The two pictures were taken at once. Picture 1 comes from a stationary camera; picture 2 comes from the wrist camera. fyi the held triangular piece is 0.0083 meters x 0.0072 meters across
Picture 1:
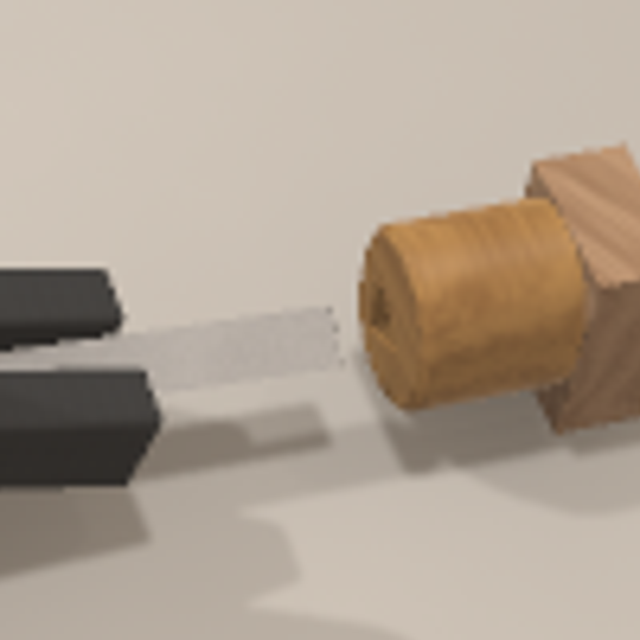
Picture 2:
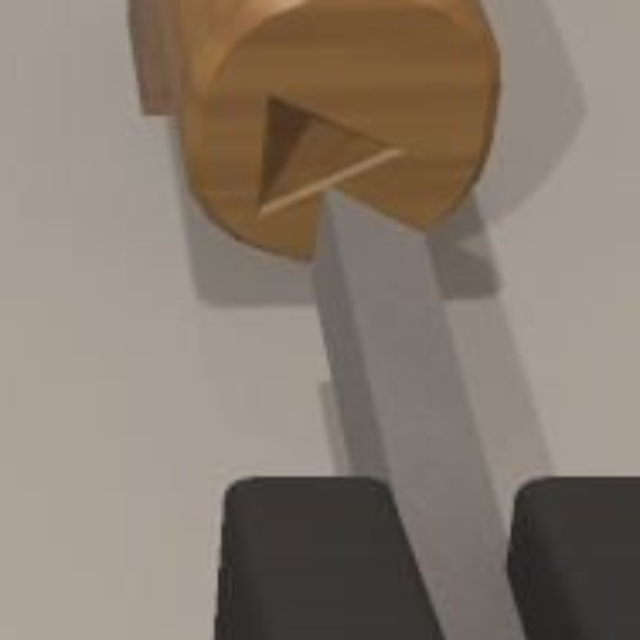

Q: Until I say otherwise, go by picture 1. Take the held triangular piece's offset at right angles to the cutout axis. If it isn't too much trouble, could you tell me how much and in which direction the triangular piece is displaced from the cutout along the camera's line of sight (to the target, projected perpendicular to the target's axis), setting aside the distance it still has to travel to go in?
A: 0.9 mm toward the camera
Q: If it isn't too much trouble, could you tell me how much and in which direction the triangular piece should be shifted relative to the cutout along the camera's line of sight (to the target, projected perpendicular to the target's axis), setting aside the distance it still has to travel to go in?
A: 0.9 mm away from the camera
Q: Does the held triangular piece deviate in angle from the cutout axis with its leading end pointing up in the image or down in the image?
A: Down
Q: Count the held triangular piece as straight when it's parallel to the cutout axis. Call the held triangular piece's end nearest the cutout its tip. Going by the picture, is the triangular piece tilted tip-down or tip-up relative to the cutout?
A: tip-down
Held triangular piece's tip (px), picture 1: (331, 338)
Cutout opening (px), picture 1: (381, 318)
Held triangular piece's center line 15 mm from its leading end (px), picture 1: (223, 354)
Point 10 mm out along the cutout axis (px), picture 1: (309, 331)
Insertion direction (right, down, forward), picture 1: [0.95, -0.17, 0.25]
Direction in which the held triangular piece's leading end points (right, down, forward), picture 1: [0.96, -0.13, 0.26]
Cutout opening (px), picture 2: (309, 154)
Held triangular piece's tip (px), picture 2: (352, 229)
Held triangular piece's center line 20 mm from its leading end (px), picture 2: (403, 447)
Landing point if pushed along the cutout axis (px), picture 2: (333, 155)
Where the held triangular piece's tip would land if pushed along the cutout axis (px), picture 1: (385, 328)
